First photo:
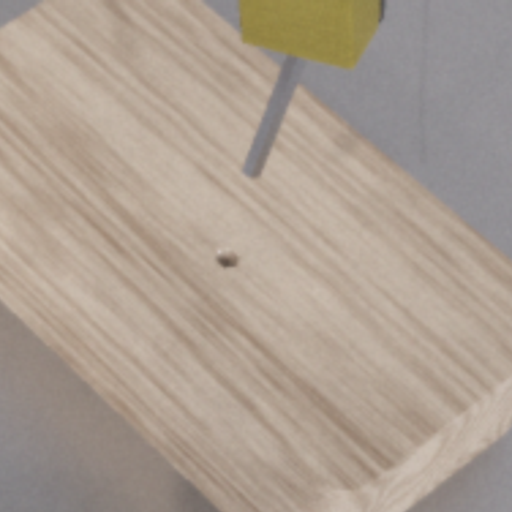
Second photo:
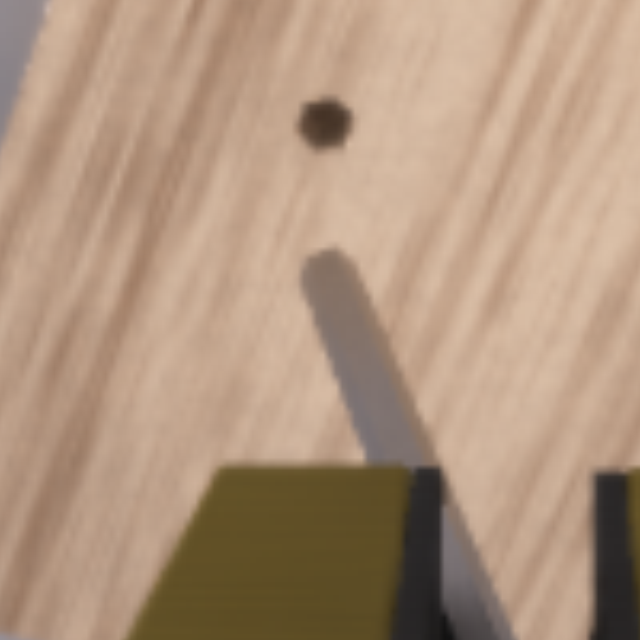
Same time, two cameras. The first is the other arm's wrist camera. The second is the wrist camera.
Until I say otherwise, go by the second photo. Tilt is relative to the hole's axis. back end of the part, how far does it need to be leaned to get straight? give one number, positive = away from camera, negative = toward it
-2°
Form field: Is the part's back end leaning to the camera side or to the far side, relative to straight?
The back end leans 2° to the far side.
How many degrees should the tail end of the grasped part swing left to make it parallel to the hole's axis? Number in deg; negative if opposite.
12
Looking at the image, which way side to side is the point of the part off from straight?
Left
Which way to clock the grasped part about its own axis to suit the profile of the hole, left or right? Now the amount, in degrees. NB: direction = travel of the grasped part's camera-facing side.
Unclear from this view: somewhere between 21° left and 10° right. I'd look again from closer, or from another side.
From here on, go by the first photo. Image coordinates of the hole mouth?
(227, 257)
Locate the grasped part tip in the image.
(251, 172)
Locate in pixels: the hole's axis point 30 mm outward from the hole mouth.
(268, 114)
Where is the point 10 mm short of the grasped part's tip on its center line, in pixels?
(274, 114)
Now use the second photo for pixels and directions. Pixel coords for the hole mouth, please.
(326, 125)
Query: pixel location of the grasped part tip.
(326, 269)
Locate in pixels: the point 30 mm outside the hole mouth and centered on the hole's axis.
(323, 388)
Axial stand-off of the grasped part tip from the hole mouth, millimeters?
18 mm
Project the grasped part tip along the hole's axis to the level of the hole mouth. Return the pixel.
(327, 122)
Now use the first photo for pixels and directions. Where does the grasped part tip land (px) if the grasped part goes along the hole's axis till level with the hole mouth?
(226, 257)
